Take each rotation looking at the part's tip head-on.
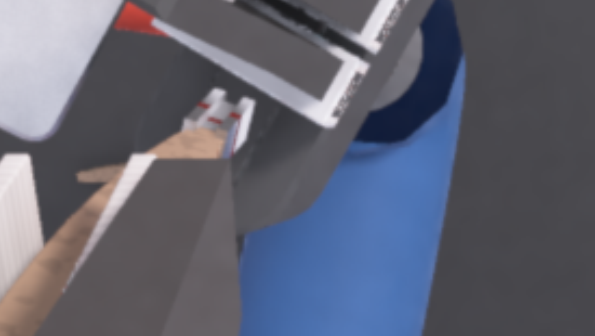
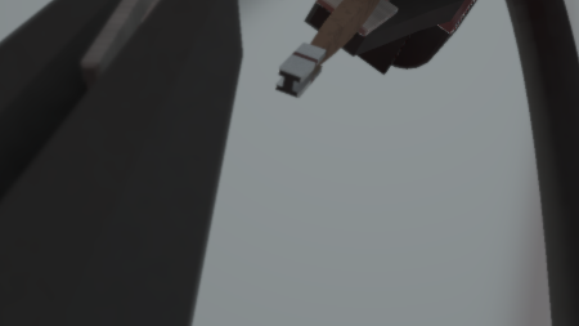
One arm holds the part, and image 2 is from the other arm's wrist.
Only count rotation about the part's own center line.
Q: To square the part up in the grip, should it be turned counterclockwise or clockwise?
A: clockwise
